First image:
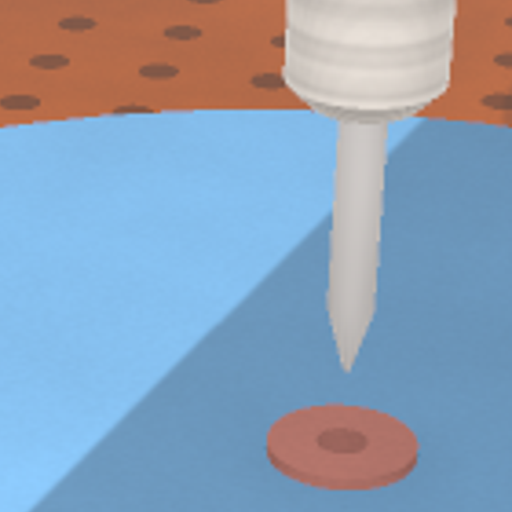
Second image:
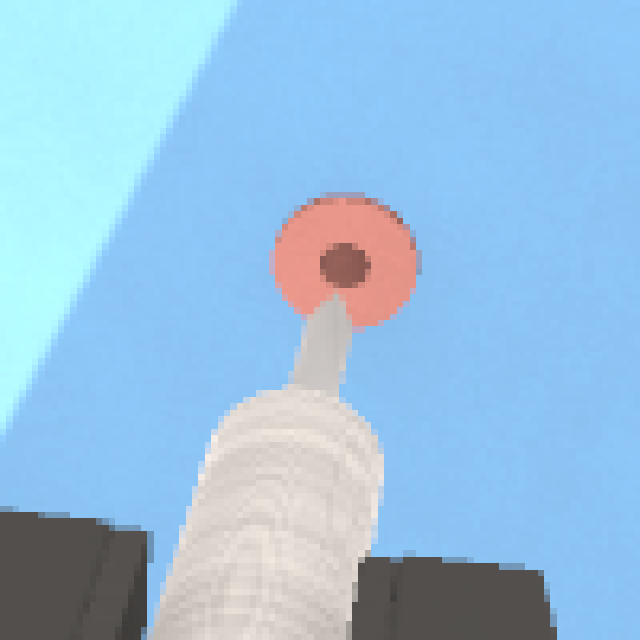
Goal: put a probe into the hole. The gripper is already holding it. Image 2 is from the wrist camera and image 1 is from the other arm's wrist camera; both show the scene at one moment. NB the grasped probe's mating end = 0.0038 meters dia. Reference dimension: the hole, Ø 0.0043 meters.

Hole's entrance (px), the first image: [342, 441]
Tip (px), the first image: [346, 370]
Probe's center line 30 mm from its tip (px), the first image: [369, 26]
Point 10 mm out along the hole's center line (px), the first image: [349, 335]
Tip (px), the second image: [337, 295]
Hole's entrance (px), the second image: [344, 265]
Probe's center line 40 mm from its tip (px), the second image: [267, 584]
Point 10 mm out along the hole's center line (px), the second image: [331, 322]
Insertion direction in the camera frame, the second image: [0.01, -0.34, 0.94]
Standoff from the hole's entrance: 6.5 mm
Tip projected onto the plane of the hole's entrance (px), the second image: [345, 259]
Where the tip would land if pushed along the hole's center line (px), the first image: [342, 437]

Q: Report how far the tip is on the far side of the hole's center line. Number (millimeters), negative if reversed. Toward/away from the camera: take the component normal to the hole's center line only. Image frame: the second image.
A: -0.6
